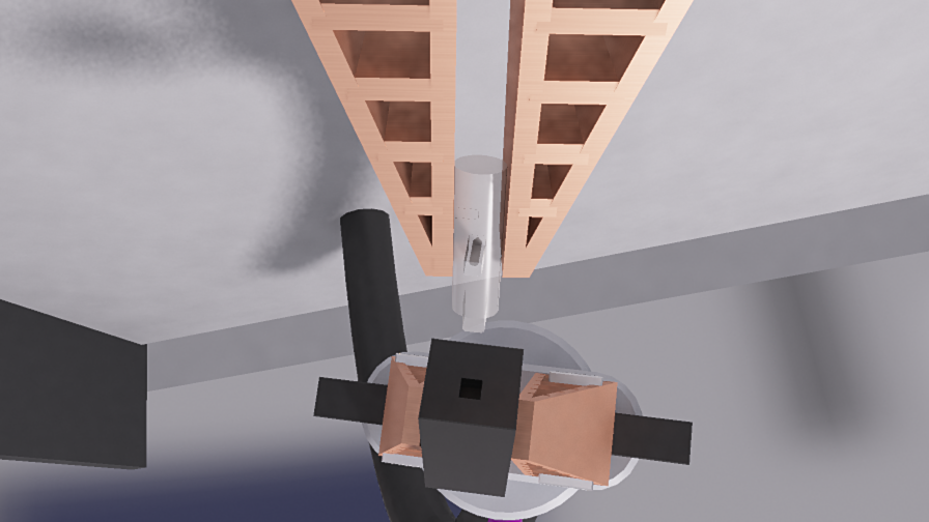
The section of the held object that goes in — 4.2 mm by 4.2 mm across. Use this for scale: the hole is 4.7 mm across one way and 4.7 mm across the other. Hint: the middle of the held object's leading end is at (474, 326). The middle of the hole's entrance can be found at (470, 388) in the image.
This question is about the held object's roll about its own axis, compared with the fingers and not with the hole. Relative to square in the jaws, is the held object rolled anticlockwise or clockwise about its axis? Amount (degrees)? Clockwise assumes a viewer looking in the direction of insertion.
clockwise, 7 deg

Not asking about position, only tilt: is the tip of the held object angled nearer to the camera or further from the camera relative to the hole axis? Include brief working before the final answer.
Tip at (474, 326)
30 mm back along its center line: (479, 196)
If it were straight, that would be at (477, 236)
The difference has a component of 46.0 px further from the camera
At about 4.91 px/mm, that's 46.0 / 4.91 = 9.4 mm
Its rear end leans asin(9.4 / 30) = 18° that way, so its tip points nearer to the camera
Final answer: nearer

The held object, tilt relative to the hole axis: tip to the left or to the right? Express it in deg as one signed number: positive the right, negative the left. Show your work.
Tip at (474, 326)
30 mm back along its center line: (479, 196)
If it were straight, that would be at (477, 236)
The difference has a component of 0.0 px to the right
At about 6.1 px/mm, that's 0.0 / 6.1 = 0.0 mm
Its rear end leans asin(0.0 / 30) = 0° that way
Final answer: 0

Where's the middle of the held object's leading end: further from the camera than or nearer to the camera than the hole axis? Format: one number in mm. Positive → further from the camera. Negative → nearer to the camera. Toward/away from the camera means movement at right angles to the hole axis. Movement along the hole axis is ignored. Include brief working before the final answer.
Tip at (474, 326), hole at (470, 388)
Gap along the axis ≈ 28.8 mm
Pushed straight in, it lands at (471, 388)
Its miss has a component of 0.3 px further from the camera
Scale that way ≈ 4.16 px/mm
Offset = 0.3 / 4.16 = 0.1 mm
Final answer: +0.1

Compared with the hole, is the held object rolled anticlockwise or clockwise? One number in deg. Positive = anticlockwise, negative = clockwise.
0

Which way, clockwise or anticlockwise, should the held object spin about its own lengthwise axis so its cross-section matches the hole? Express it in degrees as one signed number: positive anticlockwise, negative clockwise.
0

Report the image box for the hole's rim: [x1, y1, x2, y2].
[458, 377, 482, 399]

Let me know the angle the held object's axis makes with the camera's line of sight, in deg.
47 deg

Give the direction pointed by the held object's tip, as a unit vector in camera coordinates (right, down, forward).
[-0.02, 0.78, 0.62]
